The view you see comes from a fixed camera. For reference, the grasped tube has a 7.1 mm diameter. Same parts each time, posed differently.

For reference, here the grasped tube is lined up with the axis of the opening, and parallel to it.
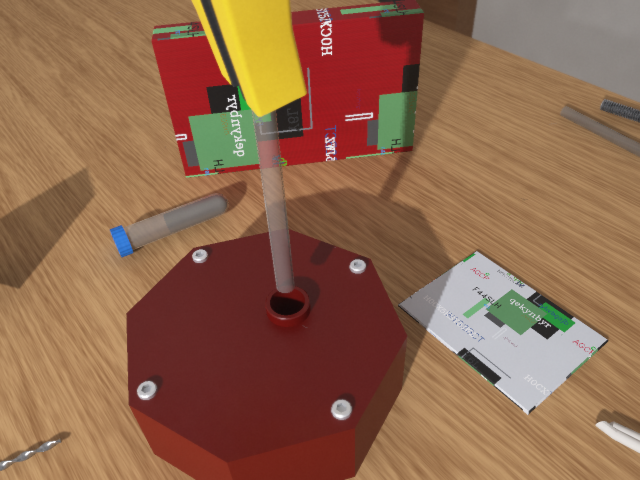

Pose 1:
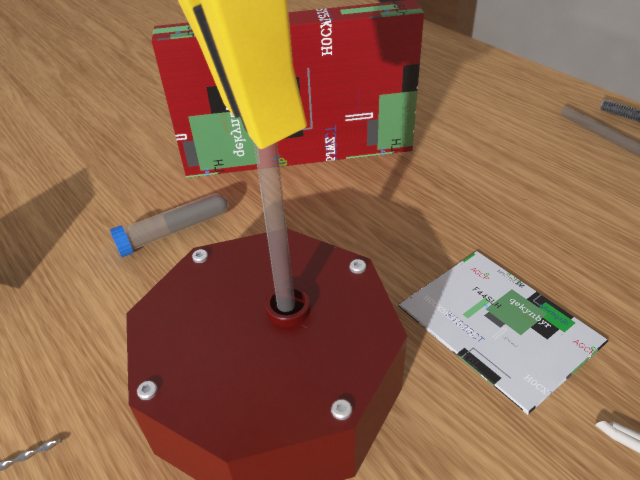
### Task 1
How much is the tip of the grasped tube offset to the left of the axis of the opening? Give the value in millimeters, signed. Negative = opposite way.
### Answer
1

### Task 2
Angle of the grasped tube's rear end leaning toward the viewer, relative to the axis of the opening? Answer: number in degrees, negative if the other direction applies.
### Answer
0

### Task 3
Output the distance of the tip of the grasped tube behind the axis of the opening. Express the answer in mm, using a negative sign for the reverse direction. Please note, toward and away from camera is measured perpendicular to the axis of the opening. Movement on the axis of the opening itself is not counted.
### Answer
-2
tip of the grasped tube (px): (286,304)
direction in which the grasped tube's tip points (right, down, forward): [0.05, 0.72, 0.69]

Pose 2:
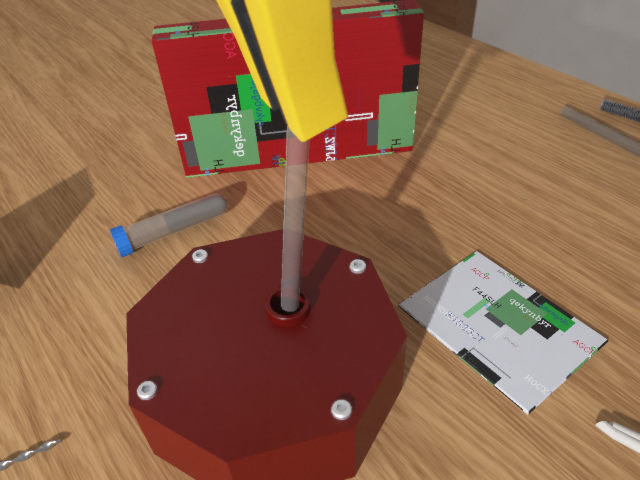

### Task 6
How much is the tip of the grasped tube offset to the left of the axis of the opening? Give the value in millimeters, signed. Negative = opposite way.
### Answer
-1

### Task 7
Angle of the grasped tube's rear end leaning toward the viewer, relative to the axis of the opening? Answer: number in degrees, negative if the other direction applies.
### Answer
-1

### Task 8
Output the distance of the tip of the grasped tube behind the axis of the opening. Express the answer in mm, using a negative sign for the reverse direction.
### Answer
-4
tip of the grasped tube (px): (289,304)
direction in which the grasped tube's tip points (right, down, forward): [-0.06, 0.74, 0.67]

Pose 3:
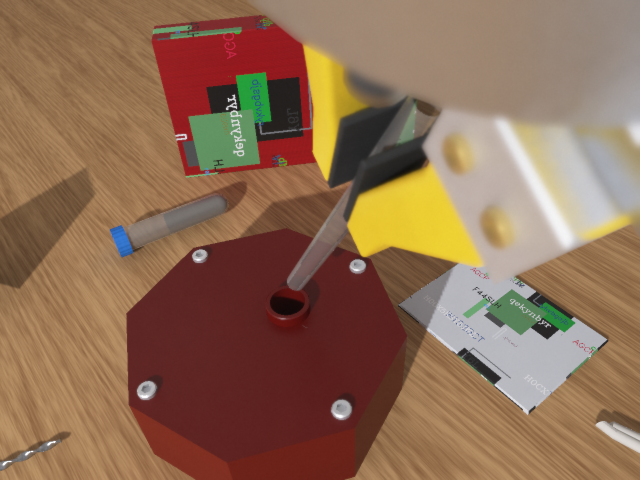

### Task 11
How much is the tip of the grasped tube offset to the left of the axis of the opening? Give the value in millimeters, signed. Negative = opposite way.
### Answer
-4

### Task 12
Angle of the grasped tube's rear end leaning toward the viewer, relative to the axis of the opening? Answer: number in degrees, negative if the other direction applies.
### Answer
29

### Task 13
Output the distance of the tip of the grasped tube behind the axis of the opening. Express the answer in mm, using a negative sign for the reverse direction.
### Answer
-3
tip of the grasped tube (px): (296,281)
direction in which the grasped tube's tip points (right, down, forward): [-0.21, 0.31, 0.93]

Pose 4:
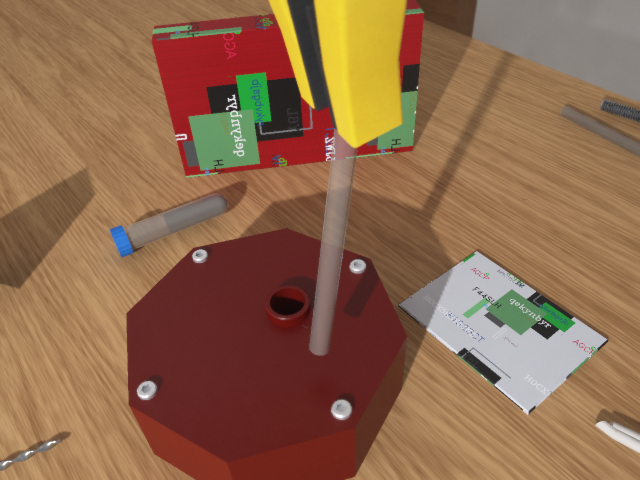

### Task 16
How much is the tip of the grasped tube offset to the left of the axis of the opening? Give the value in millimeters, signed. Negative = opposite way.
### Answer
-10

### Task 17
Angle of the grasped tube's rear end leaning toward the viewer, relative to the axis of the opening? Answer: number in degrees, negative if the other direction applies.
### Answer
-11

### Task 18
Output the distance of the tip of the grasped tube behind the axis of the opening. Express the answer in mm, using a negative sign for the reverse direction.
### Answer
-31
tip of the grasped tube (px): (319,348)
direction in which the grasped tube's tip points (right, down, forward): [-0.09, 0.85, 0.53]

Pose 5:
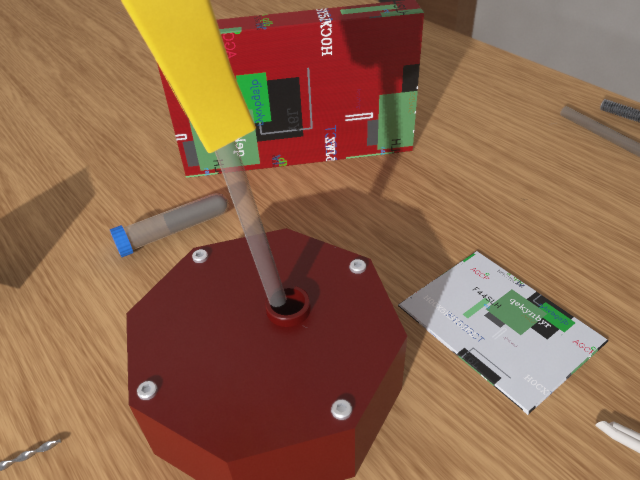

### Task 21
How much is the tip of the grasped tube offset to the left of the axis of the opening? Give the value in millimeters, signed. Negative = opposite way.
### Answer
4

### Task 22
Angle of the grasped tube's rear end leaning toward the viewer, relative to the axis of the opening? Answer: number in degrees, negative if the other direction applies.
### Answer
1

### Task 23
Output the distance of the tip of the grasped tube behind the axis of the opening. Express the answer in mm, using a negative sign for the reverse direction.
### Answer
1
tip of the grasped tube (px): (277,299)
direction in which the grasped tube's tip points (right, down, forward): [0.17, 0.69, 0.70]

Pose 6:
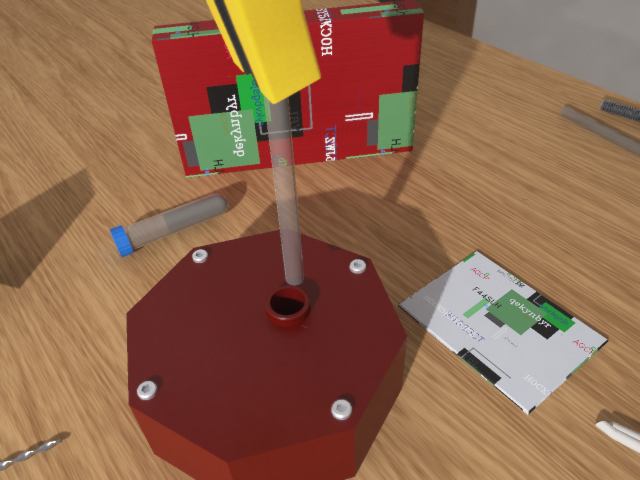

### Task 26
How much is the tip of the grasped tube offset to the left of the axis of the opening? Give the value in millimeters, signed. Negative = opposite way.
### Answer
-4

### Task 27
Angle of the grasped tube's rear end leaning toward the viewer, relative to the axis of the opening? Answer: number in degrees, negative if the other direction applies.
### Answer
0

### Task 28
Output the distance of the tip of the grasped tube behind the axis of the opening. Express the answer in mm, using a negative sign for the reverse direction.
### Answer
-1
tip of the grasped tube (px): (294,278)
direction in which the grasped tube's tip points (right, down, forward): [0.05, 0.72, 0.69]
